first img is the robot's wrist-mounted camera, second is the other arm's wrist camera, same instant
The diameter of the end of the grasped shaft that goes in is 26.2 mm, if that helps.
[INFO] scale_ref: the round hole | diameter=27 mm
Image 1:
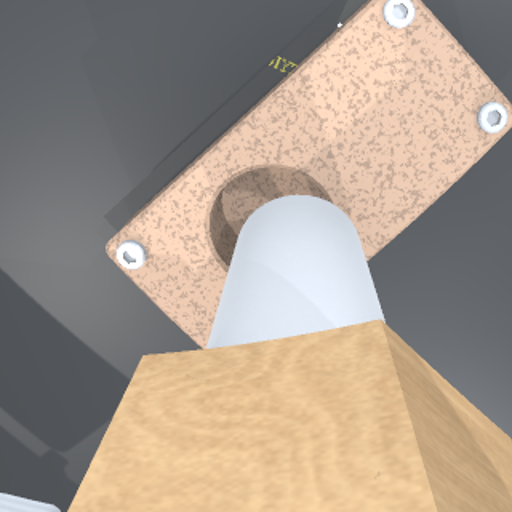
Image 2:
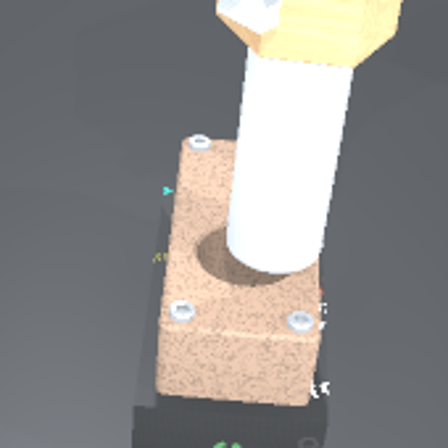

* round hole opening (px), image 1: (271, 228)
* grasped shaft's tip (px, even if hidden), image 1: (298, 250)
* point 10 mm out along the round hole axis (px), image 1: (269, 244)
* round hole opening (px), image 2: (246, 252)
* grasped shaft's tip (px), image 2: (272, 247)
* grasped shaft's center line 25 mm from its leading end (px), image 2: (283, 173)
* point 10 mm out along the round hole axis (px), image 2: (249, 223)
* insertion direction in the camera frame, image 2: [-0.04, 0.78, 0.62]
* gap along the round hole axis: 1.6 mm
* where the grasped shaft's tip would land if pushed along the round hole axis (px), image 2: (272, 251)
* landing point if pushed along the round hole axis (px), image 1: (298, 247)
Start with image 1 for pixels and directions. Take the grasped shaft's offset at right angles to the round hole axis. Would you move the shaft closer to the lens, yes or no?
Yes
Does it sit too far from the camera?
Yes.
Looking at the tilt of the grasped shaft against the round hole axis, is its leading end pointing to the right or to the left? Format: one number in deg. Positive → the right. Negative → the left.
0
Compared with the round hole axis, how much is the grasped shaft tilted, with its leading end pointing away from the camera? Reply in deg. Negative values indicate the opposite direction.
-1
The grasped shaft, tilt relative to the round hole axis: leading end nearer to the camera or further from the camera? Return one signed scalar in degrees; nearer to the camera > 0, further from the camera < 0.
+1
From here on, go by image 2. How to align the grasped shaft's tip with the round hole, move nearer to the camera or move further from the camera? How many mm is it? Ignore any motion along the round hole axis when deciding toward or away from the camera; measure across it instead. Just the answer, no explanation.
1.7 mm nearer
